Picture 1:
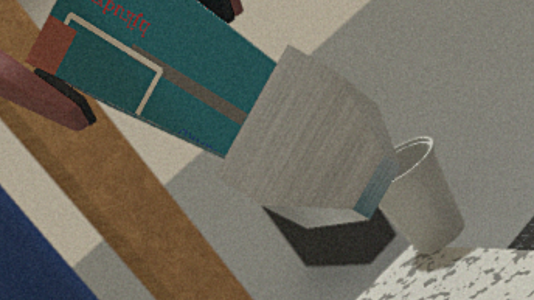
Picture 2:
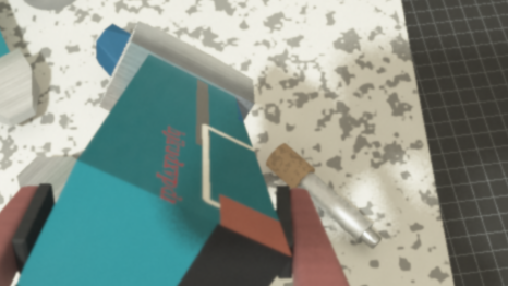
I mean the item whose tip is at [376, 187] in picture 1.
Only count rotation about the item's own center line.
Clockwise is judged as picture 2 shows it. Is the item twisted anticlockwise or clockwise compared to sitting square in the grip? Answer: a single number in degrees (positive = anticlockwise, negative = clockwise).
-29
